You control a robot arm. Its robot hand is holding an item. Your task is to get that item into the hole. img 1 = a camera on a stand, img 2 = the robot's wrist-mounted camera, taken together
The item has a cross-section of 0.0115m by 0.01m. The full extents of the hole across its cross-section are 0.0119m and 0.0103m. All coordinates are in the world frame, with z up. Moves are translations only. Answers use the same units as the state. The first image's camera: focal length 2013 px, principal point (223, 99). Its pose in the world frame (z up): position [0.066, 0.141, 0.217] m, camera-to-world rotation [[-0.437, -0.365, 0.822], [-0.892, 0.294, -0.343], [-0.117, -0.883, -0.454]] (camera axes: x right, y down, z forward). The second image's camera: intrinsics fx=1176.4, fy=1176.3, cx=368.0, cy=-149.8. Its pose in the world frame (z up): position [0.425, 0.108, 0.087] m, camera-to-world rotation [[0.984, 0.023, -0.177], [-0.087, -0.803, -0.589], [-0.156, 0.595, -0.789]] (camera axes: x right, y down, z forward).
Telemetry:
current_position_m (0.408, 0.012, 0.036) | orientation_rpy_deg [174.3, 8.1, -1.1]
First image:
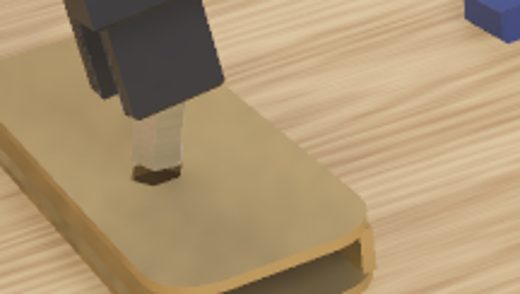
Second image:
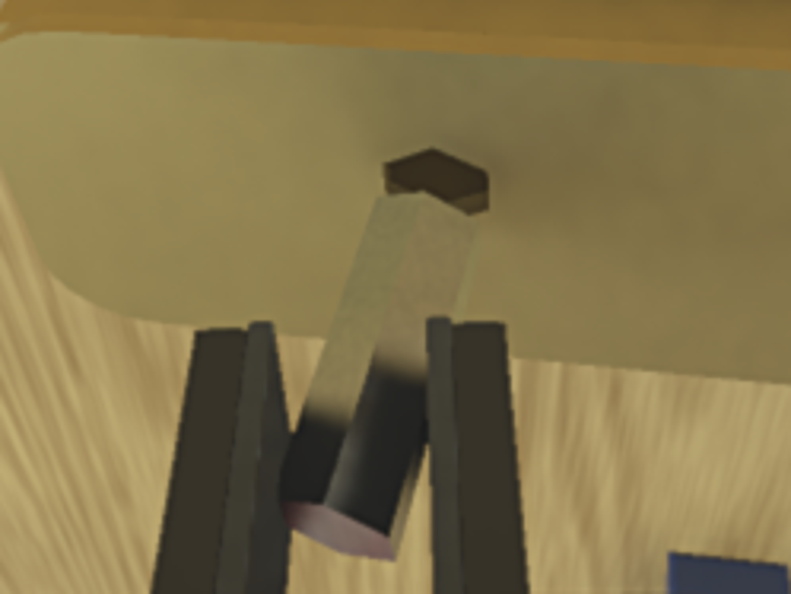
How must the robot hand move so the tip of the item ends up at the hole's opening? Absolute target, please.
(0.408, 0.013, 0.032)
